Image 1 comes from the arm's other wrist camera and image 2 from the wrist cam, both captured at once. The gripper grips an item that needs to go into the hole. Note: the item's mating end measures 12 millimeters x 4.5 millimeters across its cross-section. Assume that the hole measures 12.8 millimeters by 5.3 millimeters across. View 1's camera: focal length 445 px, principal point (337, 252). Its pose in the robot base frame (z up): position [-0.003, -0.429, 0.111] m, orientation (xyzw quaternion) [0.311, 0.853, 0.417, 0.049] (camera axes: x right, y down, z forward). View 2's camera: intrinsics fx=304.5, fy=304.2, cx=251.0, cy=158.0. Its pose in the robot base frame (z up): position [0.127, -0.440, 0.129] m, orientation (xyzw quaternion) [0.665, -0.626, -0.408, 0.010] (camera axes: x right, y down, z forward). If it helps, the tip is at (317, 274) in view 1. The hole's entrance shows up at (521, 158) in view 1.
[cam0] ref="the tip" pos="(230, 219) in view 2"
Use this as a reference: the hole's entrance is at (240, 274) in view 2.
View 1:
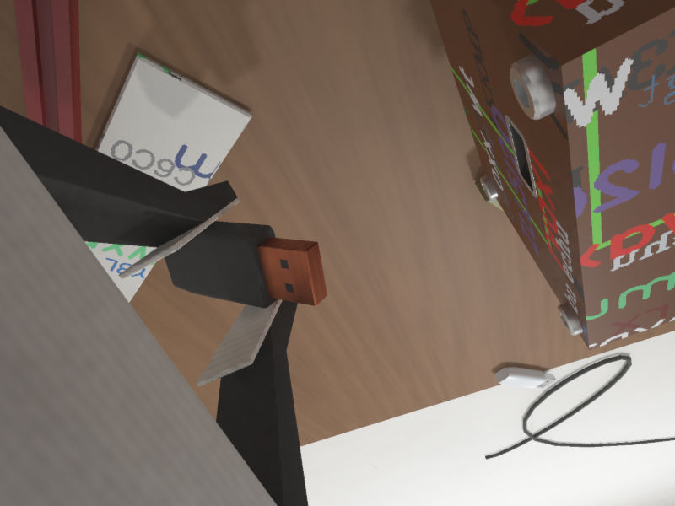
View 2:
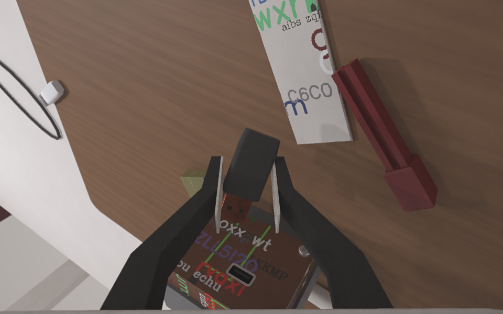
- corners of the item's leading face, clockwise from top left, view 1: (305, 251), (318, 241), (328, 295), (316, 307)
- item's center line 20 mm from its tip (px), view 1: (240, 263)
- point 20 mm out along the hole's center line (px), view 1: (409, 211)
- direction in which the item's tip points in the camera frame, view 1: [0.85, 0.09, -0.52]
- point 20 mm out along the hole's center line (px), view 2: (240, 251)
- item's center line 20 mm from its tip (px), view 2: (246, 177)
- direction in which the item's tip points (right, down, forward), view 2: [-0.35, 0.92, 0.17]
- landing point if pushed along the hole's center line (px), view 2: (233, 270)
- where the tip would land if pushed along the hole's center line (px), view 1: (526, 177)
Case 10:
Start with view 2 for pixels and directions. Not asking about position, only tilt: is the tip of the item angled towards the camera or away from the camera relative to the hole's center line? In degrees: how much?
26° towards
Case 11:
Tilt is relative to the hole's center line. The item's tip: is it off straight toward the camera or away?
Toward, by 26°.
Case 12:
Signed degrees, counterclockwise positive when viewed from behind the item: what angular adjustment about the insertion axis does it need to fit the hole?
-33
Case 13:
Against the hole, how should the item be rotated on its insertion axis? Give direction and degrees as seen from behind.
Clockwise 33°
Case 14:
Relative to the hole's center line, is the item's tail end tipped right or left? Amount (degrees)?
22° right
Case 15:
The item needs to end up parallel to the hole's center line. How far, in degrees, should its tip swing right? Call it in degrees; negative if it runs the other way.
22
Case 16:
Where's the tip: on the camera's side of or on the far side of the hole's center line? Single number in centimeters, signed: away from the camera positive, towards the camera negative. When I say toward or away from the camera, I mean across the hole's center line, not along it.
0.26
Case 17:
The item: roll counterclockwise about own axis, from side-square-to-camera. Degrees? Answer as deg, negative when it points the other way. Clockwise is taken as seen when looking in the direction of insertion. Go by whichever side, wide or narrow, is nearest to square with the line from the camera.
10
